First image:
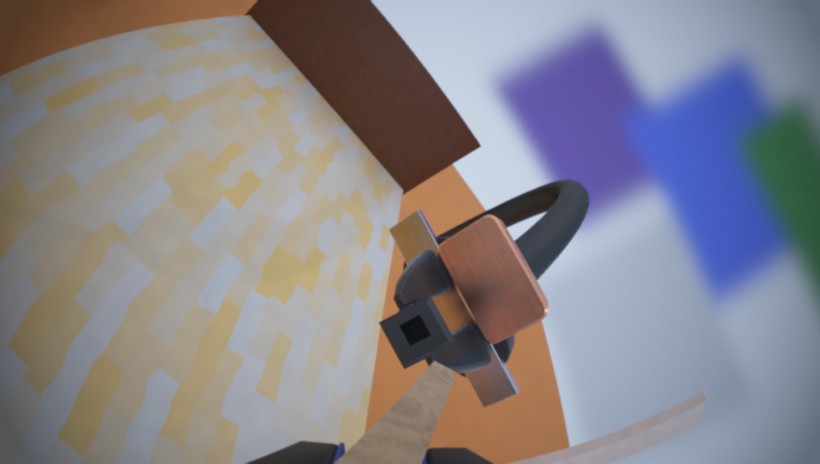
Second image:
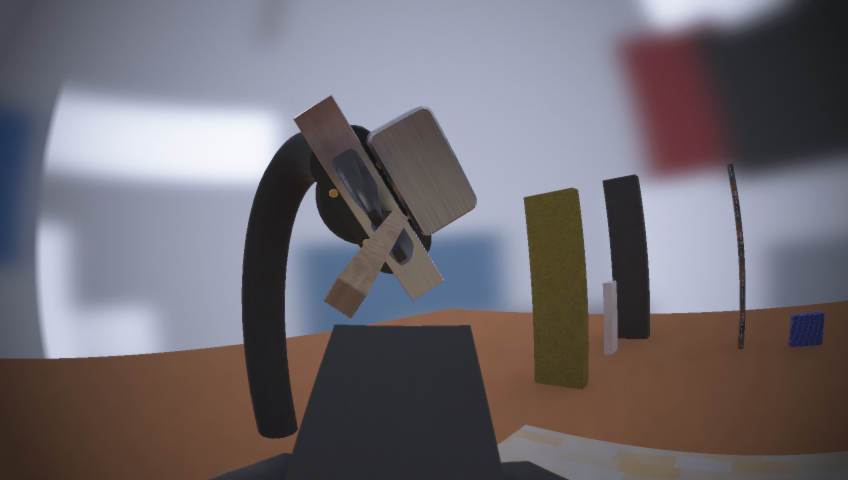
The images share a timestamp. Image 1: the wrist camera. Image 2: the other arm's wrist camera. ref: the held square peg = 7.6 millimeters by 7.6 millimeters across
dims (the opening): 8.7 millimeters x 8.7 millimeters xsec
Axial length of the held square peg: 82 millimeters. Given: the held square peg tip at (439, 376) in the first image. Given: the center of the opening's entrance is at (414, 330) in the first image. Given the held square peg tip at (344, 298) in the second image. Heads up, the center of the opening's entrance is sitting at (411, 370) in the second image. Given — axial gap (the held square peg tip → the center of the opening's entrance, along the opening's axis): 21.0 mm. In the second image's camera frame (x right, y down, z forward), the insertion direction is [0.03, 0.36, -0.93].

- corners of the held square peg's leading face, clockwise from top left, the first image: (434, 360), (456, 372), (444, 392), (422, 381)
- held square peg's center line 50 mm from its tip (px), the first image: (403, 434)
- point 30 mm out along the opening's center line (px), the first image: (407, 339)
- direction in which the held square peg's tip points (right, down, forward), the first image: [0.18, 0.23, 0.96]
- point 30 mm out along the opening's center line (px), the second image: (413, 286)
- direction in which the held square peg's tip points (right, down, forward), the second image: [-0.05, 0.28, -0.96]
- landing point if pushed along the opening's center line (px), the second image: (322, 359)
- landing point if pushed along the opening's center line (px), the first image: (439, 364)
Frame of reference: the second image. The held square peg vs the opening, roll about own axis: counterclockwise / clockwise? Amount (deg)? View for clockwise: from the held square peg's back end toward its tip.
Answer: counterclockwise, 33°
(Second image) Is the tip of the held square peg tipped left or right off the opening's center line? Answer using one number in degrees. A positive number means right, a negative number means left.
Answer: -6
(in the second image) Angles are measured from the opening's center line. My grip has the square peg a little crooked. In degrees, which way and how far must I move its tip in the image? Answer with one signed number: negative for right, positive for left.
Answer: -6°
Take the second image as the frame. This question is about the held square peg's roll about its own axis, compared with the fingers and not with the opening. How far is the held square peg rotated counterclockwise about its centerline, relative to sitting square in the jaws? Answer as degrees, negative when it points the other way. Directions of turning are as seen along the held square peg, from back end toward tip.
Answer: -28
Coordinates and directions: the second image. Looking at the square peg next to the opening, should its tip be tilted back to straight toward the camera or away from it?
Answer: Its tip should be tilted back away from the camera.
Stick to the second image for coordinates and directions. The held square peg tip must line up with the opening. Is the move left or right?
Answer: right
